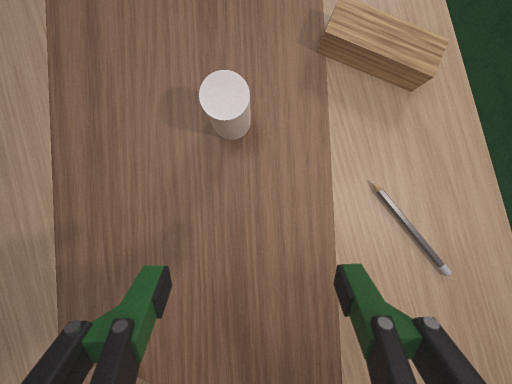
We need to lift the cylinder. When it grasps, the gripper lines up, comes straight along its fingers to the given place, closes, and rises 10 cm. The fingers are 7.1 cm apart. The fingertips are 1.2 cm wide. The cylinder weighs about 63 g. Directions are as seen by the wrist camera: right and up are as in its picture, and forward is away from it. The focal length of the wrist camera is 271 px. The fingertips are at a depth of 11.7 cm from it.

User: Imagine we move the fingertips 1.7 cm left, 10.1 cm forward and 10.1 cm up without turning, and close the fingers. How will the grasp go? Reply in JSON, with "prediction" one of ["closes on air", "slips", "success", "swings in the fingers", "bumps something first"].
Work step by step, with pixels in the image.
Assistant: Open fingertips: (189, 110) and (277, 110)
Their height above the table: 4.3 cm
Way in: clear.
The fingers overlap it by 2.9 cm from their tips.
Width at the pads: 3.5 cm
Once gripped, the pads press on it head-on.
Weight: about 63 g
Center of mass: (228, 110)
The pads can hold that.
Answer: {"prediction": "success"}
